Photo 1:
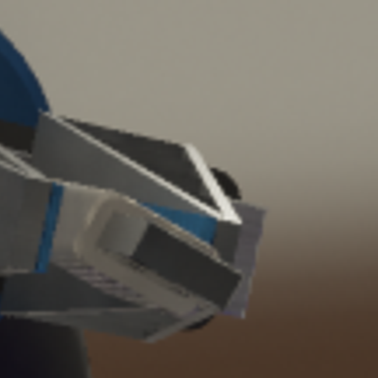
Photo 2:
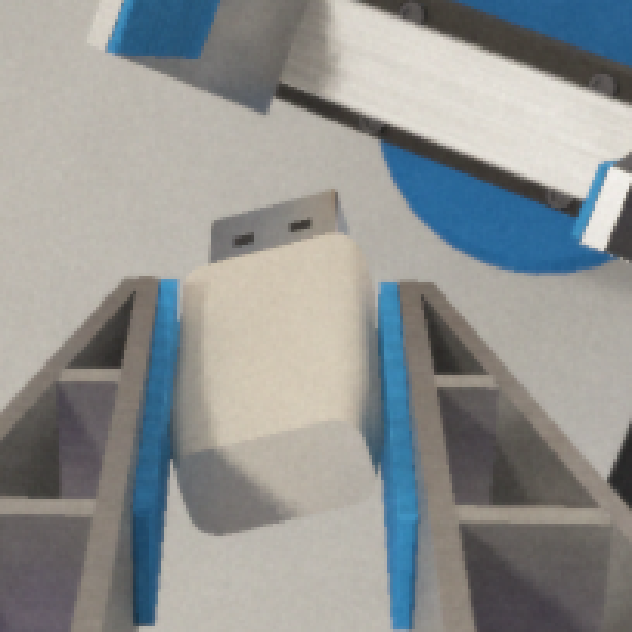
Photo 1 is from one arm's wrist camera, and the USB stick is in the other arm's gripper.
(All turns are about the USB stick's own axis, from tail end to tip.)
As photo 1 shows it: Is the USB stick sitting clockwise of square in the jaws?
yes

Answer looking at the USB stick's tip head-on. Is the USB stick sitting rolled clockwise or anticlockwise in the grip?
clockwise

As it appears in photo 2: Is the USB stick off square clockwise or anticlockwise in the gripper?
anticlockwise
